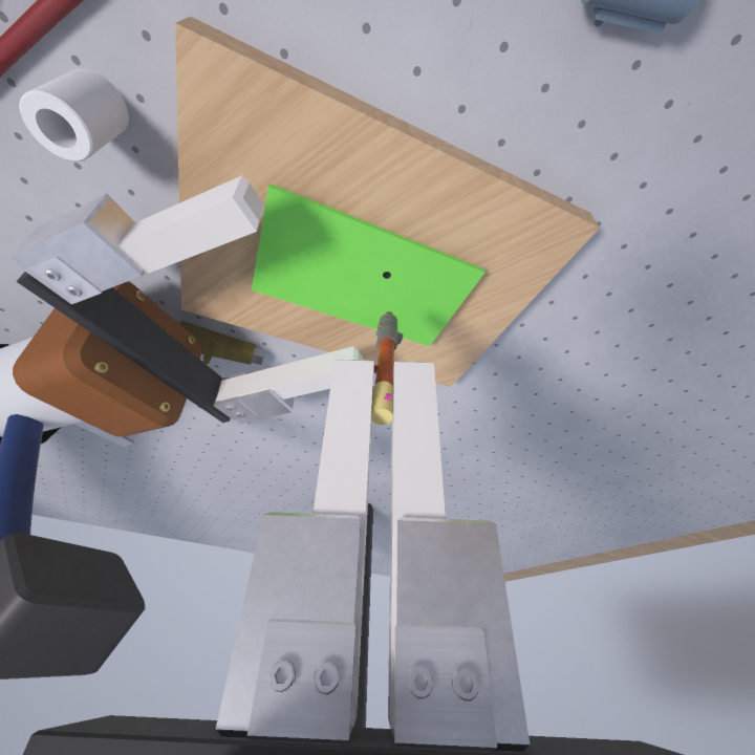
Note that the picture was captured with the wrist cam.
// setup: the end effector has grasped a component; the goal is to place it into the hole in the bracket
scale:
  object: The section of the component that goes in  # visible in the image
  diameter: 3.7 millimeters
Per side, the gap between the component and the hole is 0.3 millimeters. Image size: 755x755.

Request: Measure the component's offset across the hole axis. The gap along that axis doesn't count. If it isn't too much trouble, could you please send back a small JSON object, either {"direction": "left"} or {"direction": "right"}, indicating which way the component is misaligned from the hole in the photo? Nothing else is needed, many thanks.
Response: {"direction": "right"}
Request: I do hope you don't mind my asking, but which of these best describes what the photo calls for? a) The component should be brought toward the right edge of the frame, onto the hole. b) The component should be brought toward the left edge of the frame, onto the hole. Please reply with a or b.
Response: b
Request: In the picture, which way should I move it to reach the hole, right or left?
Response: left
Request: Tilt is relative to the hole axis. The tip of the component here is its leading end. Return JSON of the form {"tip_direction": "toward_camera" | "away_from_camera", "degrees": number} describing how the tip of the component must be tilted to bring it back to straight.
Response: {"tip_direction": "toward_camera", "degrees": 13.9}
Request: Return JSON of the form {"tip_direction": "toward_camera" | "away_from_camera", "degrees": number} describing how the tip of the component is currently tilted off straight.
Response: {"tip_direction": "away_from_camera", "degrees": 13.9}
